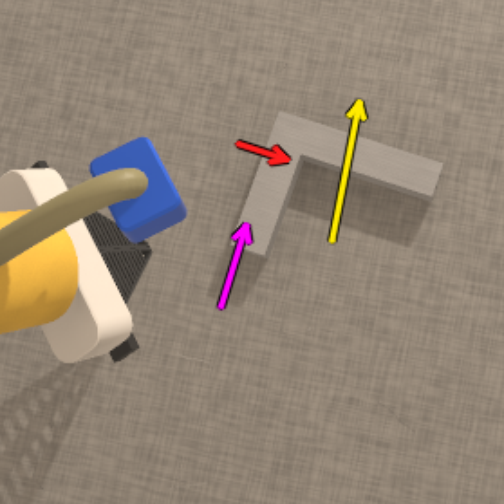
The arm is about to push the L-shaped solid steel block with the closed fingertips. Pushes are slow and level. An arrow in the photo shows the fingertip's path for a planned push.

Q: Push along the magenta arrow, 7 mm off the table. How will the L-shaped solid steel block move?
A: It slides, and turns clockwise by about 10° (seen from above).

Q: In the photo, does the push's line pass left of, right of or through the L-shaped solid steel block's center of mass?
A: Left of it

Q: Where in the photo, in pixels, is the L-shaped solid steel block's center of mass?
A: [322, 173]

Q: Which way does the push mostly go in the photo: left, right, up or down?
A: up

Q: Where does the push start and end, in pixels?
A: From [221, 306] to [246, 225]
